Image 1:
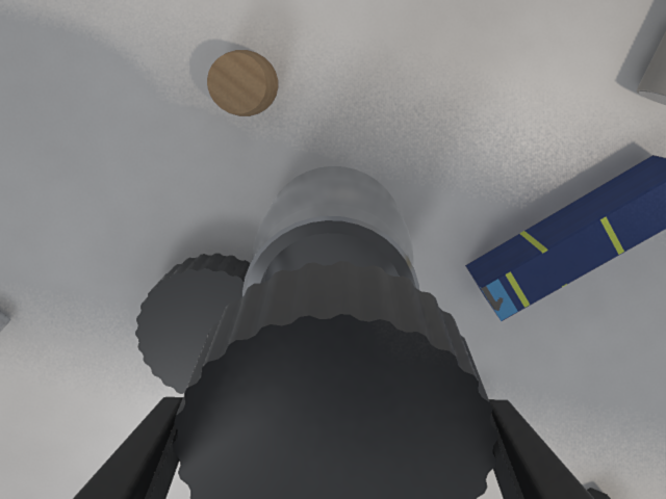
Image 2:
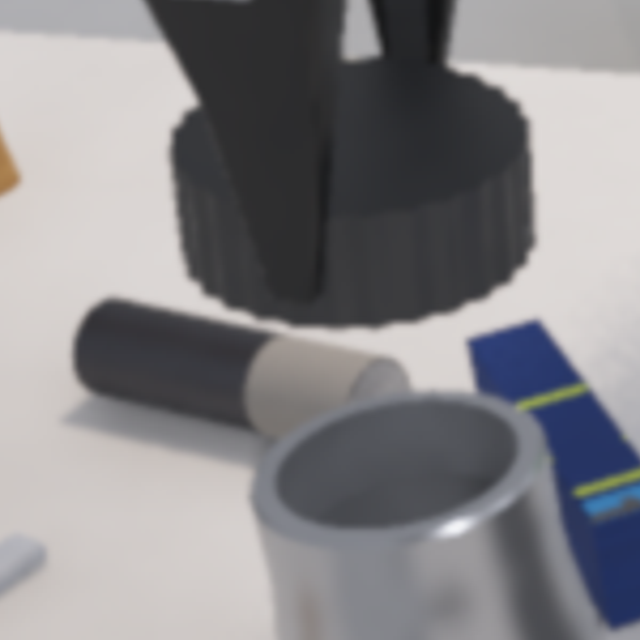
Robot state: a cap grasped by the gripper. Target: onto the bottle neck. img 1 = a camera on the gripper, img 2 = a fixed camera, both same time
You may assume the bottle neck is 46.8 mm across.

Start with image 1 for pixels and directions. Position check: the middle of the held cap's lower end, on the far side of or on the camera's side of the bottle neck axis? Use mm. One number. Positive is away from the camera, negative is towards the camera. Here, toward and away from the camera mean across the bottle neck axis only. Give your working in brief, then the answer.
Image 1: leading end at (335, 385), bottle neck at (331, 304)
Image 2: leading end at (361, 243), bottle neck at (397, 462)
Let g be the gap along the axis, d the offset away from image 1's camera, and s the offset to the right in image 1
s ≈ 1.5 mm
In image 1 it looks 15.6 mm out along the axis: 0.37 g + 0.93 d - 0.01 s = 15.6
In image 2 it looks 34.1 mm out along the axis: 0.86 g - 0.22 d + 0.46 s = 34.1
Solving: g = 39.2 mm, d = 1.2 mm
Answer: 1.2

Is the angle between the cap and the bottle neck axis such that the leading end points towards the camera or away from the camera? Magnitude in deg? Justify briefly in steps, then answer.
If it were straight, the cap would be seen about 30° from end-on
It's seen about 36° from end-on
Its back end leans 36 - 30 = 6° away from the camera, so its leading end points towards the camera
Answer: Towards, 6 degrees

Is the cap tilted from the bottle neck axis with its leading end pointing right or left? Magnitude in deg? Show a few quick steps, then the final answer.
Leading end at (335, 385)
10 mm back along its center line: (335, 419)
If it were straight, that would be at (335, 413)
The difference has a component of 0.5 px right
At about 5.63 px/mm, that's 0.5 / 5.63 = 0.1 mm
Its back end leans asin(0.1 / 10) = 1° that way, so its leading end points left
Answer: Left, 1 degree
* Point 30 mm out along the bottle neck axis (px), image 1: (328, 357)
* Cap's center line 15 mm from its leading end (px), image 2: (353, 156)
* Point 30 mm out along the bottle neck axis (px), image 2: (362, 300)
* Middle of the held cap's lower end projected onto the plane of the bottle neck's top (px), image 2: (407, 457)
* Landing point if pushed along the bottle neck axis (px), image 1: (336, 308)

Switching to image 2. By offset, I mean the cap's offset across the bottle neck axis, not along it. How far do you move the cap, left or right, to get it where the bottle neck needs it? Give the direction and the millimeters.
1.7 mm left

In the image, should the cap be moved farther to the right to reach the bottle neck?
No
